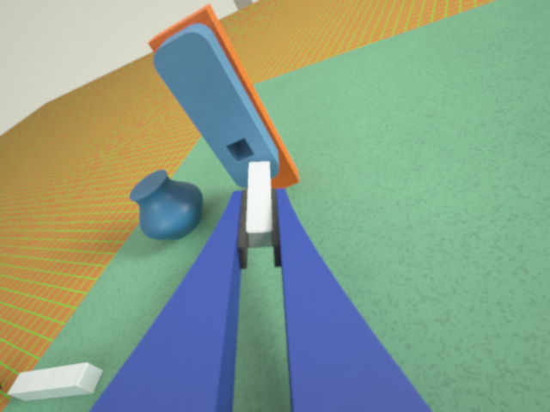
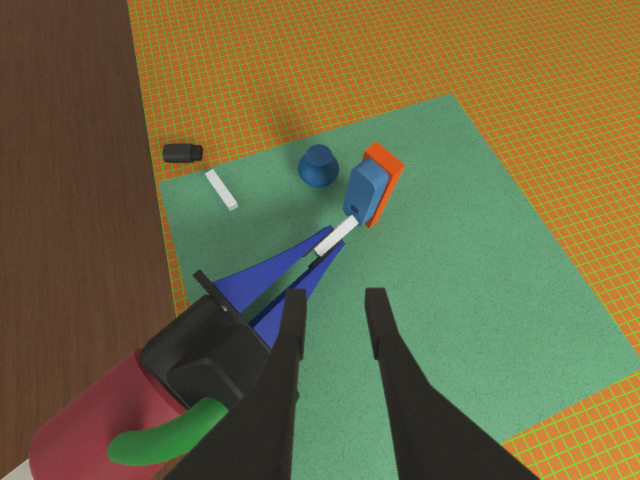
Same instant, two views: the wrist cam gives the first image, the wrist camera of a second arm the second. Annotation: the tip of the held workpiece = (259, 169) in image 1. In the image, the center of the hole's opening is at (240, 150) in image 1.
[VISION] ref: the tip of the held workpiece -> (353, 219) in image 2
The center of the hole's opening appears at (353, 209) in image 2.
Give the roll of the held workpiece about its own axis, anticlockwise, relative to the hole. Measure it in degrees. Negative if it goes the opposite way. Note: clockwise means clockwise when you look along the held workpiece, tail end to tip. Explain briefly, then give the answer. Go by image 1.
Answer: Across its tip, its midline runs from (251, 170) to (268, 169)
Matched to the hole, that would run from (252, 172) to (267, 166)
So it's rolled about 24° clockwise
Answer: -24

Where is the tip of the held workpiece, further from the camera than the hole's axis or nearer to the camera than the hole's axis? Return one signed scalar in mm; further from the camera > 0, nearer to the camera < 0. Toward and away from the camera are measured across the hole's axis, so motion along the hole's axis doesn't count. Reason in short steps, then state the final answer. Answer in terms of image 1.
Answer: Image 1: tip at (259, 169), hole at (240, 150)
Image 2: tip at (353, 219), hole at (353, 209)
Let g be the gap along the axis, d the offset away from image 1's camera, and s the offset to the right in image 1
s ≈ 8.7 mm
In image 1 it looks 7.3 mm out along the axis: 0.51 g + 0.86 d - 0.05 s = 7.3
In image 2 it looks 5.4 mm out along the axis: 0.91 g + 0.4 d + 0.11 s = 5.4
Solving: g = 1.3 mm, d = 8.2 mm
Answer: 8.2

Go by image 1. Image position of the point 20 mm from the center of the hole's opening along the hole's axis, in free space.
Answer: (238, 178)

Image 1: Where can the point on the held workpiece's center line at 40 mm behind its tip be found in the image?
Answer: (260, 234)

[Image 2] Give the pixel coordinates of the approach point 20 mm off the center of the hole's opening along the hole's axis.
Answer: (335, 224)

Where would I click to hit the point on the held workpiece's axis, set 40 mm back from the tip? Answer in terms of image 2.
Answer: (317, 250)

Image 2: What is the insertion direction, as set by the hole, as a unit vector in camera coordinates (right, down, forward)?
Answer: [0.73, -0.63, 0.26]

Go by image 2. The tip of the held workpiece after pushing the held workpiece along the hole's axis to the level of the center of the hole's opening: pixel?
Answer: (354, 218)

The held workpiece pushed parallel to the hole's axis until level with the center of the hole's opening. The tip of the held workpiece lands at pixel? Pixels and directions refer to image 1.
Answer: (259, 168)

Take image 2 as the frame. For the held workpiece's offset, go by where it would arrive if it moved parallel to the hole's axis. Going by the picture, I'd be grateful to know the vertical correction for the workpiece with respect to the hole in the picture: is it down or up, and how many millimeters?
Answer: Up, 6.1 mm

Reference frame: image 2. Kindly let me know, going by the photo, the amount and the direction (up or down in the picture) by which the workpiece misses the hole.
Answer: Down, 6.1 mm
